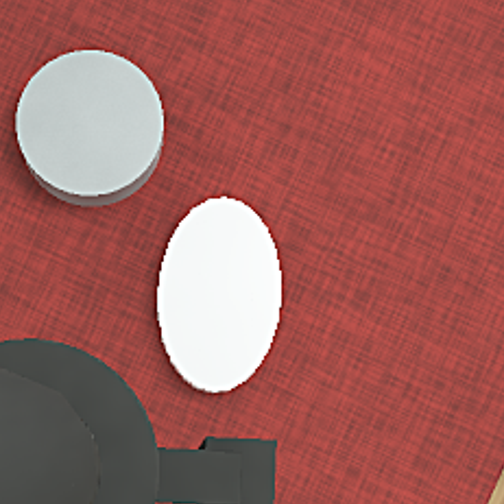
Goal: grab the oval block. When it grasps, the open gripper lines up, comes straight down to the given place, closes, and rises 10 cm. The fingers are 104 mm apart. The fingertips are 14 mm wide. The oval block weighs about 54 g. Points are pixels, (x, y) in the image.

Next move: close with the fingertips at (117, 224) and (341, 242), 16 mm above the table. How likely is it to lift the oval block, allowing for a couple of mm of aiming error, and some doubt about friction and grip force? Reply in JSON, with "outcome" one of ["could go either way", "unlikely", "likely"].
{"outcome": "could go either way"}
